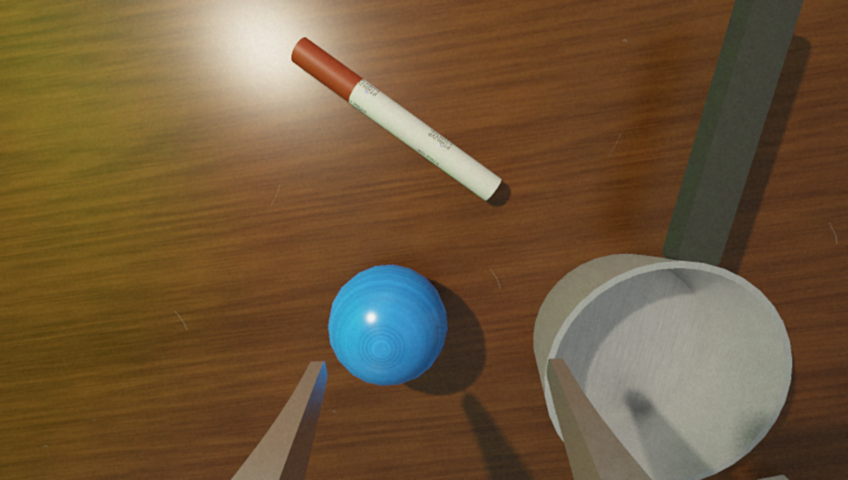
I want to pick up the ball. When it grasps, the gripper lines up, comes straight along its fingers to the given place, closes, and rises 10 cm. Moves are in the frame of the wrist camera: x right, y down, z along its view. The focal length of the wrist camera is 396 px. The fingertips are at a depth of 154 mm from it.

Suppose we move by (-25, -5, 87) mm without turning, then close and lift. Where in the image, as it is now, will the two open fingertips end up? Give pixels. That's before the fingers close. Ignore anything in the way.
(320, 314) and (462, 312)

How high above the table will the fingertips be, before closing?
23 mm

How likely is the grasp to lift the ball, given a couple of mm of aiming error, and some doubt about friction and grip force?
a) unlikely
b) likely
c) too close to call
b

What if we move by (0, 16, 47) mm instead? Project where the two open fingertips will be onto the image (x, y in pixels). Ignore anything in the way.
(348, 369) and (518, 367)

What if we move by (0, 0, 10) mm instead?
(331, 360) and (539, 357)

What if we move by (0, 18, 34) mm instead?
(343, 383) and (524, 381)

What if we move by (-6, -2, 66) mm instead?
(344, 326) and (499, 324)

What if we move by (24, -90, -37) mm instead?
(376, 107) and (669, 99)

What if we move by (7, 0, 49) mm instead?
(363, 337) and (531, 334)

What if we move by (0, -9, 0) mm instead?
(326, 343) and (547, 340)

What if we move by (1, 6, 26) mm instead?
(341, 362) and (530, 360)
